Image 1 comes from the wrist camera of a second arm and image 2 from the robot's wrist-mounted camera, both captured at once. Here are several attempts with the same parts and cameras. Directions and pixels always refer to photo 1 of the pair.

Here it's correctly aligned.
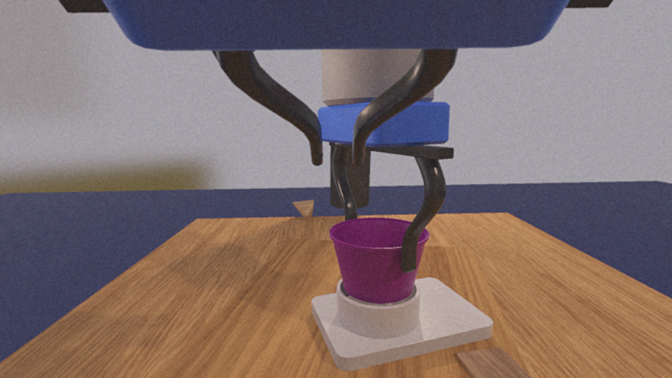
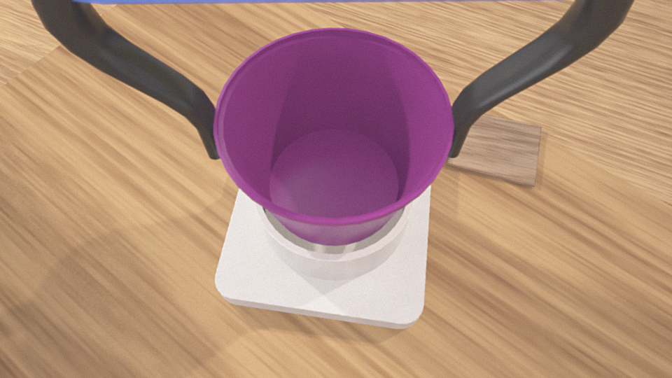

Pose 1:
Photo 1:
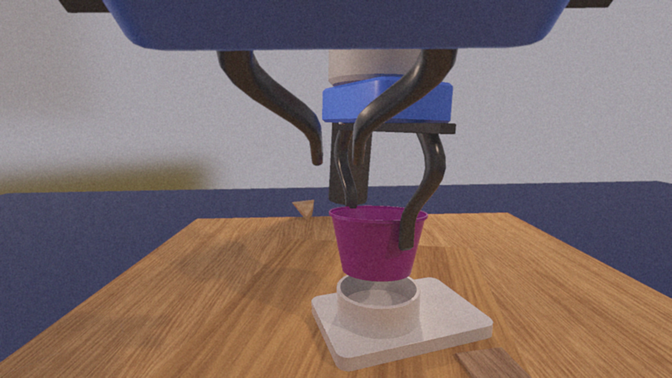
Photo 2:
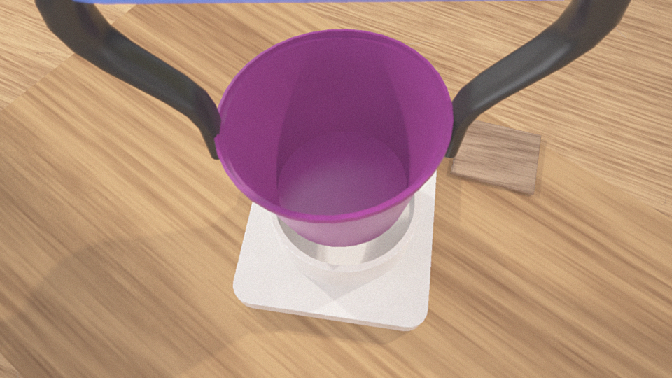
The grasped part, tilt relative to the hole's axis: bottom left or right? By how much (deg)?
Left, 1.1°
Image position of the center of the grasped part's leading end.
(376, 269)
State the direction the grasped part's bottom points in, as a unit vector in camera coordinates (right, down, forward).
[-0.01, 1.00, 0.09]

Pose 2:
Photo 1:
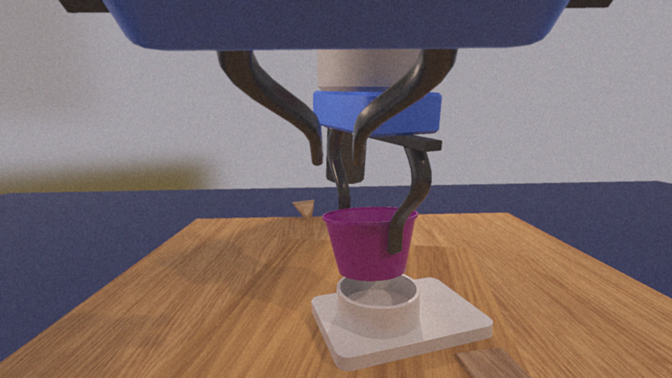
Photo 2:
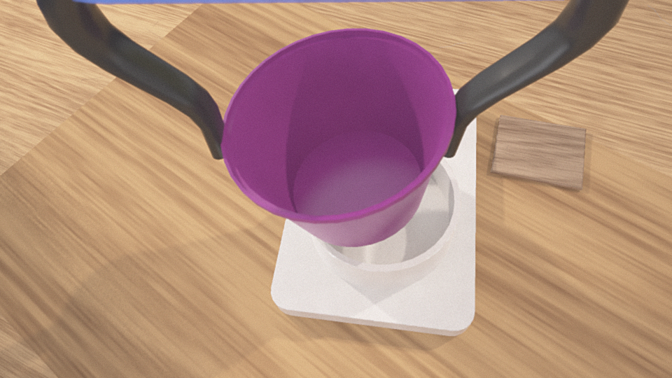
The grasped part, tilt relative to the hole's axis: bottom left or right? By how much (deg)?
Right, 2.4°
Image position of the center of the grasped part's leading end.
(371, 269)
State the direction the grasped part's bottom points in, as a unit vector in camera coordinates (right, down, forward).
[0.05, 0.99, 0.09]

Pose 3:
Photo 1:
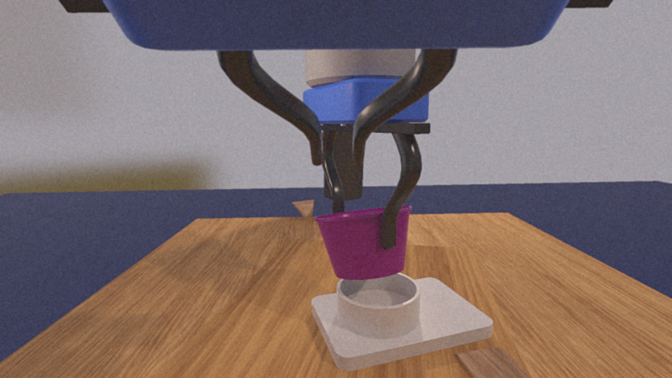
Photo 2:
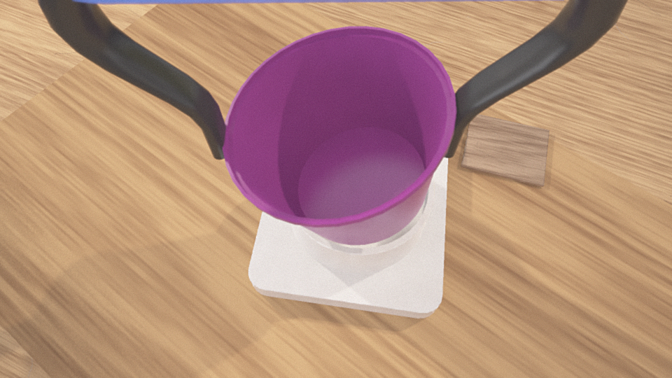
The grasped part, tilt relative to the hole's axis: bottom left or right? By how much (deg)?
Right, 7.2°
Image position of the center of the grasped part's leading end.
(369, 270)
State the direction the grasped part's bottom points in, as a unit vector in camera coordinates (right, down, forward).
[0.12, 0.99, -0.02]
